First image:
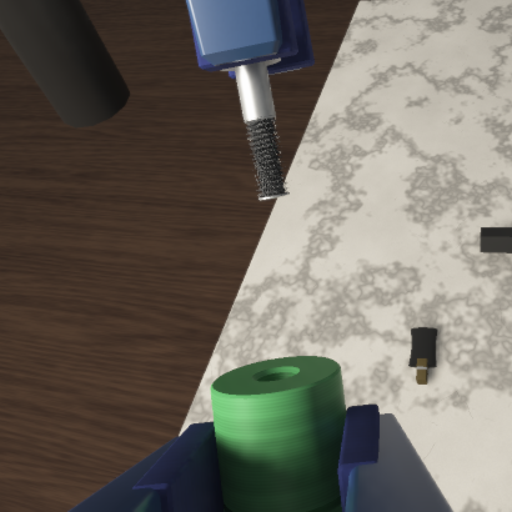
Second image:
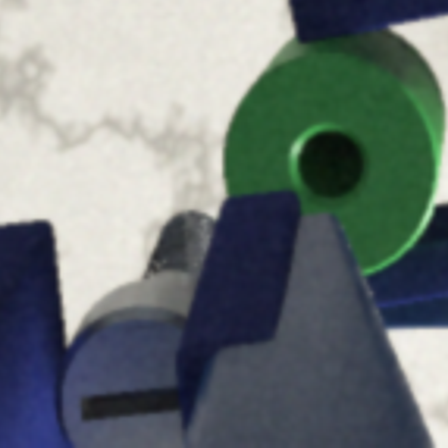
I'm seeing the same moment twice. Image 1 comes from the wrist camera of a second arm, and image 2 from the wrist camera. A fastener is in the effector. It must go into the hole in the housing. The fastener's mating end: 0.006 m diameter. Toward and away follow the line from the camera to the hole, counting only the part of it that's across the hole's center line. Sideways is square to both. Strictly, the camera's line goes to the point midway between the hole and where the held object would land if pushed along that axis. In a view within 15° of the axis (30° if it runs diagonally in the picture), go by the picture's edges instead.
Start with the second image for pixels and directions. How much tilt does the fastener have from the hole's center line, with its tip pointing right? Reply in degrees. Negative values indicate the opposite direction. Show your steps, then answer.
Tip at (193, 246)
20 mm back along its center line: (161, 341)
If it were straight, that would be at (139, 330)
The difference has a component of 24.9 px right
At about 14.6 px/mm, that's 24.9 / 14.6 = 1.7 mm
Its tail end leans asin(1.7 / 20) = 5° that way, so its tip points left
Answer: -5
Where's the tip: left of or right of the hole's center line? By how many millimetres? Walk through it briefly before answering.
Tip at (193, 246), hole at (329, 165)
Gap along the axis ≈ 29.4 mm
Pushed straight in, it lands at (248, 159)
Its miss has a component of 75.1 px left
Scale that way ≈ 10.18 px/mm
Offset = 75.1 / 10.18 = 7.4 mm
Answer: Left, 7.4 mm
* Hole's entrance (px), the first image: (275, 373)
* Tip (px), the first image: (274, 197)
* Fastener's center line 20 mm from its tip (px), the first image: (254, 88)
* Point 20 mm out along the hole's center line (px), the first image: (261, 254)
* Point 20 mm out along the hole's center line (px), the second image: (305, 222)
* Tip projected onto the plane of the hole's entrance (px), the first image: (294, 359)
